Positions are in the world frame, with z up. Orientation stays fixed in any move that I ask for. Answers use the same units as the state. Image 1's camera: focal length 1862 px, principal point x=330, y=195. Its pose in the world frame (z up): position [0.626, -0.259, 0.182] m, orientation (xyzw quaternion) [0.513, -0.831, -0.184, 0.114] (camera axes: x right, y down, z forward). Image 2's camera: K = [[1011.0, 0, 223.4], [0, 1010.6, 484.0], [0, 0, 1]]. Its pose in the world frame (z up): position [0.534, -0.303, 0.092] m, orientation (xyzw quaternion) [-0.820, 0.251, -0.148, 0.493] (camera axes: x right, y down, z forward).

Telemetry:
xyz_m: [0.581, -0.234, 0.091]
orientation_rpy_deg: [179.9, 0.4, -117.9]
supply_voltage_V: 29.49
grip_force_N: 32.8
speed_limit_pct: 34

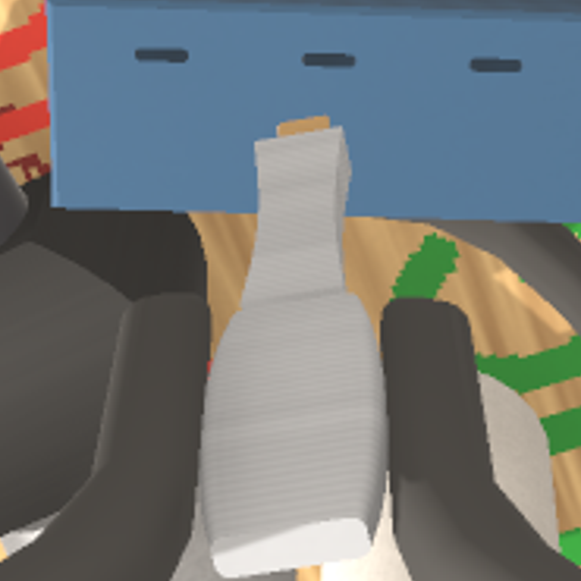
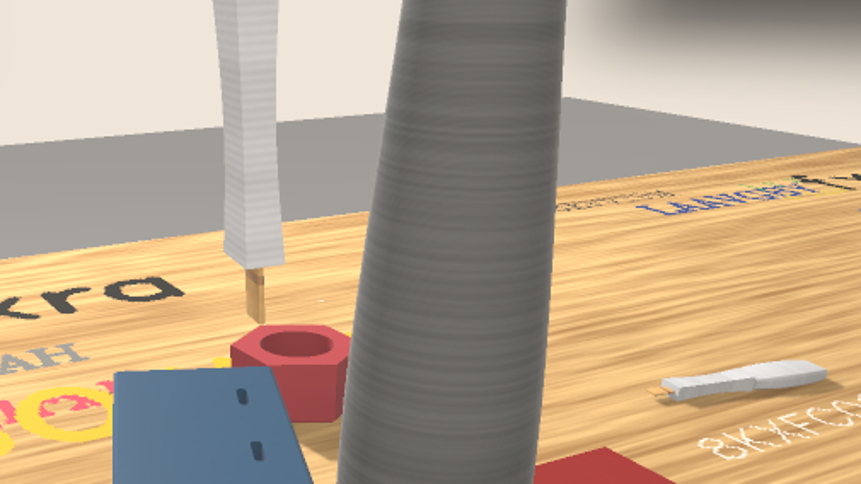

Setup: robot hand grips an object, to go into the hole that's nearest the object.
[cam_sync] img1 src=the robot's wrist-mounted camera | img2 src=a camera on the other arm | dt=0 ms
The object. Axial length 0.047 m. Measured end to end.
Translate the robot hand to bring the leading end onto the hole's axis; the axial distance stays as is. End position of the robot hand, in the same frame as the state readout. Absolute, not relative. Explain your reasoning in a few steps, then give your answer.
Now at [0.581, -0.234, 0.091]
Move by [-0.001, -0.002, 0.000]
x: 0.581 - 0.001 = 0.580
y: -0.234 - 0.002 = -0.236
z: 0.091 + 0.000 = 0.091
Answer: [0.580, -0.236, 0.091]
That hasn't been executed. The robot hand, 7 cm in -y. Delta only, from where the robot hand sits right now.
[0.000, -0.070, 0.000]
